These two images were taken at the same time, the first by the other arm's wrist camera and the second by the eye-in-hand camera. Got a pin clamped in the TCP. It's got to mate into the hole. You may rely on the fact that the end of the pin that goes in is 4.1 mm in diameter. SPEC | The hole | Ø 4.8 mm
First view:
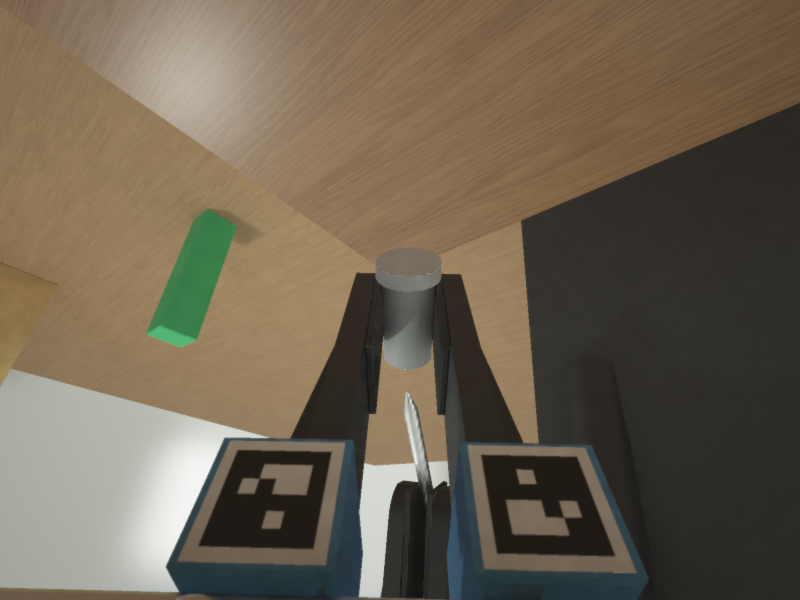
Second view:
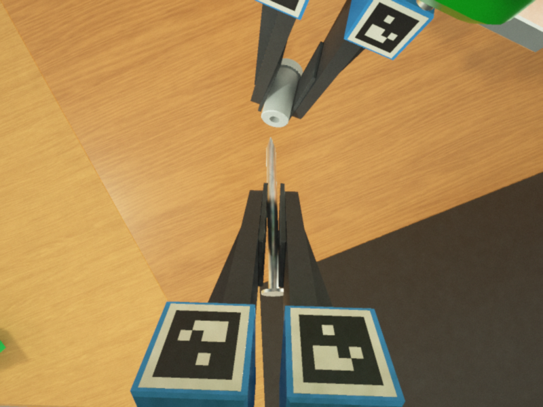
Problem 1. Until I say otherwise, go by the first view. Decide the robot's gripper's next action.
Swing the pin's rear end 10° to the left and 13° further from the camera, pivoting on its tip. Shift the pin 2.2 mm further from the camera. Then slide it straight in.
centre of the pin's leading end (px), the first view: [407, 391]
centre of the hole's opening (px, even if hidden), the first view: [407, 355]
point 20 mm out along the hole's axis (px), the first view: [407, 409]
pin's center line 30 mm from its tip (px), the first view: [424, 479]
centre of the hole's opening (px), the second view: [274, 119]
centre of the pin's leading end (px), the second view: [270, 137]
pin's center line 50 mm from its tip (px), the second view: [273, 245]
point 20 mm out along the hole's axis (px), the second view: [264, 158]
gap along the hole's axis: 10.8 mm
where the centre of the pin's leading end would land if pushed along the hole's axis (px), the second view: [275, 117]
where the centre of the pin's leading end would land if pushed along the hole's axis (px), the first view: [407, 360]

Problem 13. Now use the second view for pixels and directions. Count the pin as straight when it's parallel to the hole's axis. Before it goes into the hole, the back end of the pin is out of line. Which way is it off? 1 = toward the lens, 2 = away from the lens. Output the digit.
1
